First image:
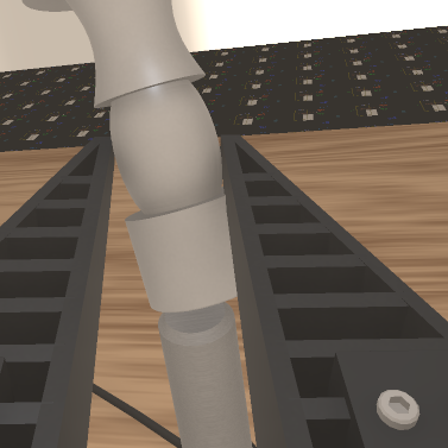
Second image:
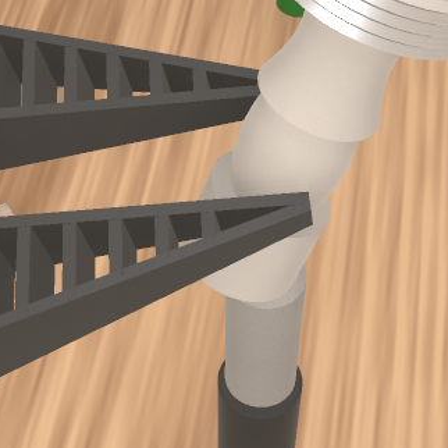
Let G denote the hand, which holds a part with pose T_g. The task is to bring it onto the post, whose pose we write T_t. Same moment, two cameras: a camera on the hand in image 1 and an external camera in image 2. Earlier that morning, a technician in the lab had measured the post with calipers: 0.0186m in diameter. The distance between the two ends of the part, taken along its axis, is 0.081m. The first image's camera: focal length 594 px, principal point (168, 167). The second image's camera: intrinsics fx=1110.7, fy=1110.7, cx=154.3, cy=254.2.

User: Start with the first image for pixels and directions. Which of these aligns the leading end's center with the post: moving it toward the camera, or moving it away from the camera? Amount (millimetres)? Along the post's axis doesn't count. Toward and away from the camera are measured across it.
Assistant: 7.1 mm away
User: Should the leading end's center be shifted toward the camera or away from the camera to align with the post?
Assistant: Away
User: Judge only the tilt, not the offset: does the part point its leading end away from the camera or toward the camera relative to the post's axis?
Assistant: Toward
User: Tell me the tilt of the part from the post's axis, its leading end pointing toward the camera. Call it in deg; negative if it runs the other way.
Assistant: 20
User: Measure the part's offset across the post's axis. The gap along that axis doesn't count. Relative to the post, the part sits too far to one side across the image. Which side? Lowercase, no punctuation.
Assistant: right
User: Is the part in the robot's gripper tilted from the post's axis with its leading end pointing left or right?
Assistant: Right
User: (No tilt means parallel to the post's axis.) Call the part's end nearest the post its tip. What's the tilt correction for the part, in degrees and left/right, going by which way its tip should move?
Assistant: 7° left
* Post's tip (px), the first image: (194, 312)
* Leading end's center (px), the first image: (207, 289)
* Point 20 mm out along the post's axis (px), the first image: (183, 241)
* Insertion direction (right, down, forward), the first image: [0.15, 0.91, 0.40]
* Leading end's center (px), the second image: (237, 257)
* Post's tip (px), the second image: (266, 270)
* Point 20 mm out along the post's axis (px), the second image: (269, 216)
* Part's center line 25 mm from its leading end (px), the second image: (280, 174)
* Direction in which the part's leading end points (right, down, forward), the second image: [-0.29, 0.68, 0.68]
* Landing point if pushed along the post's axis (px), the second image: (237, 285)
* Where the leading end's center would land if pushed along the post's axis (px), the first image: (213, 329)
